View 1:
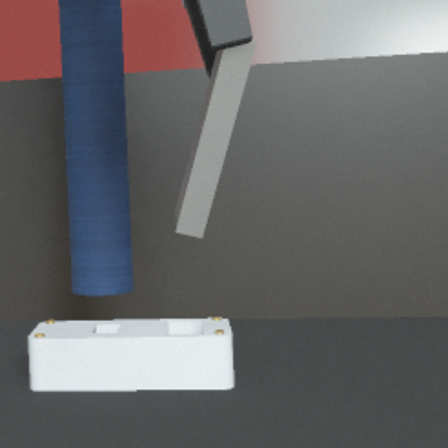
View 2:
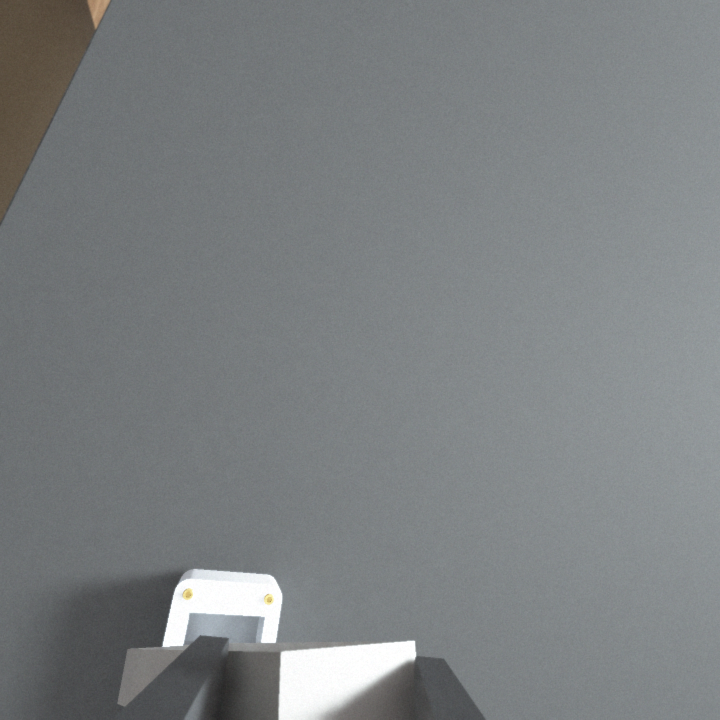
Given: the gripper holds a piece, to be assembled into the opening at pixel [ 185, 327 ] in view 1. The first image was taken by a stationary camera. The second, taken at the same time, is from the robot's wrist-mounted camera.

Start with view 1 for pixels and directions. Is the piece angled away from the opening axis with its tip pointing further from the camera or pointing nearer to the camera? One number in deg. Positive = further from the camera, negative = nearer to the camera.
20
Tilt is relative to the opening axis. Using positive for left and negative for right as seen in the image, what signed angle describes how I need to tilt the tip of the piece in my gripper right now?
-16°
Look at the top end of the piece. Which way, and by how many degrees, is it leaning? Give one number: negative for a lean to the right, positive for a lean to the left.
-16°
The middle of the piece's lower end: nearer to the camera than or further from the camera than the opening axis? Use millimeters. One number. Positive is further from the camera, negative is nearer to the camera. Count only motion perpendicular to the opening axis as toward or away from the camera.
15.9
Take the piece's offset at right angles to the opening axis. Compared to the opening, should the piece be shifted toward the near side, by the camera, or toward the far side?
Toward the near side, 15.9 mm.
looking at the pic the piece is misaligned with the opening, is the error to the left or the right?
to the right
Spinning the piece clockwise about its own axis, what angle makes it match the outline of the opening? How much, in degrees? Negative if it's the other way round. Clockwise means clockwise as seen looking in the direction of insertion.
2
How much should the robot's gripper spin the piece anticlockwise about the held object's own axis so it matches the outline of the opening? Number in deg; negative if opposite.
-2
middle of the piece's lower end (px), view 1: (188, 223)
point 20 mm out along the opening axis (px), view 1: (183, 284)
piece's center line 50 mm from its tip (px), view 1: (214, 127)
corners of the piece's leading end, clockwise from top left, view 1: (175, 209), (201, 215), (202, 238), (175, 232)
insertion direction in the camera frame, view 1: [0.05, 1.00, 0.02]
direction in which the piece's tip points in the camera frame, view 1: [-0.18, 0.90, 0.39]
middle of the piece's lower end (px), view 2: (171, 671)
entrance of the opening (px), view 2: (223, 637)
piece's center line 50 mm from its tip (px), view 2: (239, 679)
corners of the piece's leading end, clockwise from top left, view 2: (127, 648), (217, 643), (212, 692), (117, 703)
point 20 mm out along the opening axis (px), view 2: (223, 654)
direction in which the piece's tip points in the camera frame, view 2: [-0.60, 0.43, 0.68]
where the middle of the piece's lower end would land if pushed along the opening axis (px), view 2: (184, 625)
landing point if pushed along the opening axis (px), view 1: (192, 321)
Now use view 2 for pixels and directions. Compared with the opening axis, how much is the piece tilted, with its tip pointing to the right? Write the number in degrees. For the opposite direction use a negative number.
-21
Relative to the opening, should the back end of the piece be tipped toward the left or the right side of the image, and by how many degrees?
Toward the left side, 21 degrees
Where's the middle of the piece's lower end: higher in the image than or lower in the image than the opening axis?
higher
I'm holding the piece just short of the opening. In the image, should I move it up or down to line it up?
down
